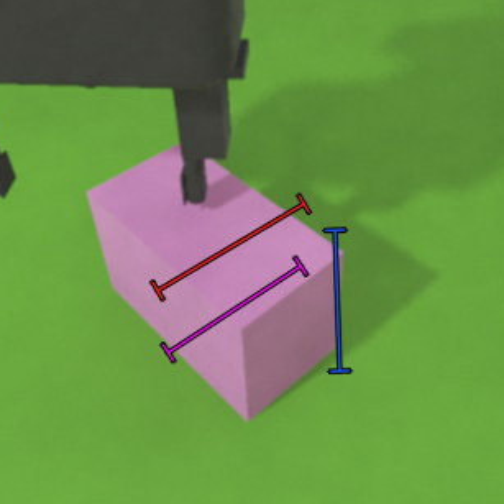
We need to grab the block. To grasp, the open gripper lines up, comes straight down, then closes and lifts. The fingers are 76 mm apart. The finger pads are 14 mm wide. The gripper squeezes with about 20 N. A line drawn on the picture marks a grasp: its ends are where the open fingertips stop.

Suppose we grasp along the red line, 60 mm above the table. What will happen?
It's held firmly, and lifts cleanly.
